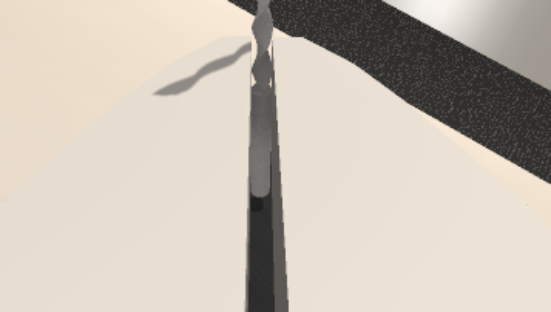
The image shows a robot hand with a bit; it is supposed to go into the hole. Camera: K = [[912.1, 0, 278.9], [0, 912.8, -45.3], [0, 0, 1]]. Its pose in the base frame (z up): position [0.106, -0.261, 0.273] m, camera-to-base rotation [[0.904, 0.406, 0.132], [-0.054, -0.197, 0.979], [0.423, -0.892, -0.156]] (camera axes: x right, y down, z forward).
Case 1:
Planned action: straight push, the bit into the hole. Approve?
No. Tilt the bit's back end 2 degrees left, pivoting on its leading end. Move the bit 0.8 mm left and 5.2 mm away from the camera. Then push it straight in.
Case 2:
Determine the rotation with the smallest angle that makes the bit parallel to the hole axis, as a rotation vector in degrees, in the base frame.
[0, -2, -1]
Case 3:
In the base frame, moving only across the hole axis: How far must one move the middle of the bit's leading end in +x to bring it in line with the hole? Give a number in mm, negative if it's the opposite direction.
-1.6
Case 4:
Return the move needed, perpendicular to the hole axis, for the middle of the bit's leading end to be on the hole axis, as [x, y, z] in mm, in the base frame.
[-1.6, 4.8, 1.3]
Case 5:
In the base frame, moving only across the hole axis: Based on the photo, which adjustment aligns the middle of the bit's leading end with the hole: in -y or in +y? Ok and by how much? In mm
4.8 mm +y
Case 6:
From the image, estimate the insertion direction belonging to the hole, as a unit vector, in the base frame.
[0.43, 0.36, -0.83]
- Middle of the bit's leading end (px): [260, 191]
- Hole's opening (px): [255, 204]
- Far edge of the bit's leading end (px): [259, 184]
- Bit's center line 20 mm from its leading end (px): [261, 95]
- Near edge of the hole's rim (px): [255, 212]
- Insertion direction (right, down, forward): [0.02, 0.84, 0.54]
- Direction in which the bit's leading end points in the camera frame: [-0.02, 0.84, 0.54]
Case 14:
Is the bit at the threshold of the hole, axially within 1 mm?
No
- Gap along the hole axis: 8.7 mm
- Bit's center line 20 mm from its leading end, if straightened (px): [255, 95]
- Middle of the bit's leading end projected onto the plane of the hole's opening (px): [261, 228]
